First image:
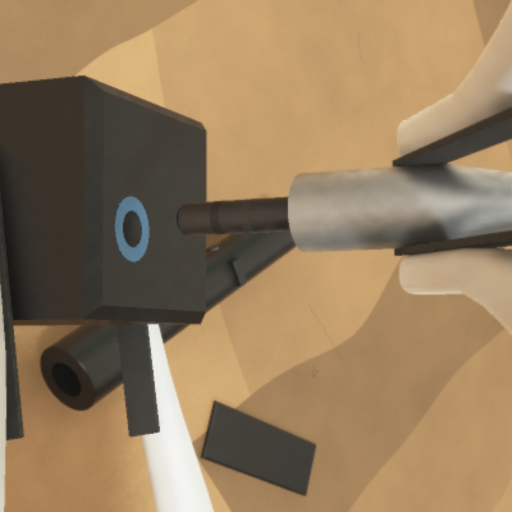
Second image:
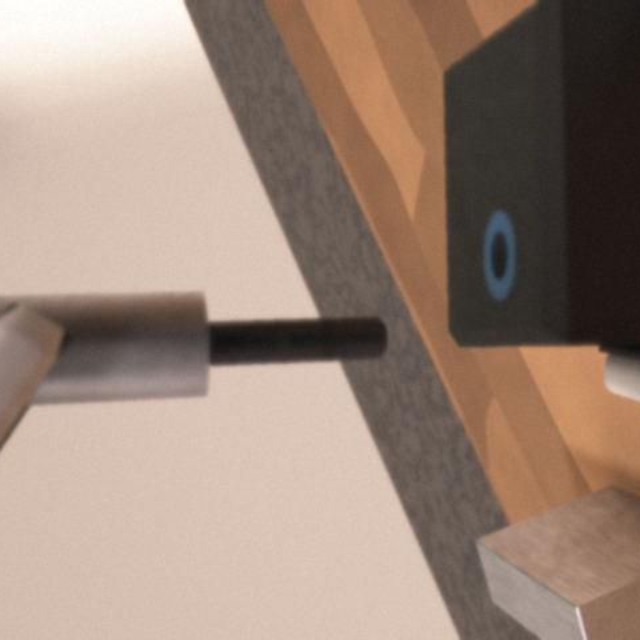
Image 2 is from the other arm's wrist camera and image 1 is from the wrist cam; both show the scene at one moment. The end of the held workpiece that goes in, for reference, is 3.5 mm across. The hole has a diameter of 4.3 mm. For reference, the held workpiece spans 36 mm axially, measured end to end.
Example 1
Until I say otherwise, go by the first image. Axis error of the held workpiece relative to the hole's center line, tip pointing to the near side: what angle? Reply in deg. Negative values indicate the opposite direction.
-1
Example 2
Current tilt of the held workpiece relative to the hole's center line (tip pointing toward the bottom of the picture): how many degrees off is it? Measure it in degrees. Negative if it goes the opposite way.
+1
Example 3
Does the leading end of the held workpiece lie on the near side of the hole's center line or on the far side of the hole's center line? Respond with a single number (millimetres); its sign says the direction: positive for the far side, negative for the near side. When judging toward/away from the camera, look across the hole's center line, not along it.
-6.6
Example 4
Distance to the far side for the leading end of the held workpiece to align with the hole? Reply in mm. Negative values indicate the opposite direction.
+6.6
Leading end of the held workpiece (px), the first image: (182, 219)
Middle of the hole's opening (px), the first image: (132, 229)
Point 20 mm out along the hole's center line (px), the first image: (293, 222)
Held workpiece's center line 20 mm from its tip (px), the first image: (359, 209)
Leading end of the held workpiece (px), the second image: (383, 337)
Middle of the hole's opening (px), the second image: (499, 255)
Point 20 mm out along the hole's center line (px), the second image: (256, 253)
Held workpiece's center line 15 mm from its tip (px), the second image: (190, 344)
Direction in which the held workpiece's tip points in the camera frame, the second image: [0.93, -0.03, 0.37]
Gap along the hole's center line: 10.1 mm
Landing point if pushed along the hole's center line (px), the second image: (501, 335)
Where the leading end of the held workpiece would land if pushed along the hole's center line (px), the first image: (100, 223)
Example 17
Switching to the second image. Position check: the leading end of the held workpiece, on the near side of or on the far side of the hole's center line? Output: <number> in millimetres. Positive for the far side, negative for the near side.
-0.3
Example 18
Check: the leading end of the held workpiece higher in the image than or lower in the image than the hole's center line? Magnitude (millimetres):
6.7 mm lower
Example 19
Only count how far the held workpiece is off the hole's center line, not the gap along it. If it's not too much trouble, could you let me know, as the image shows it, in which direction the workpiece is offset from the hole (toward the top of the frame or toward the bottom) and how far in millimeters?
Toward the bottom of the frame, 6.7 mm
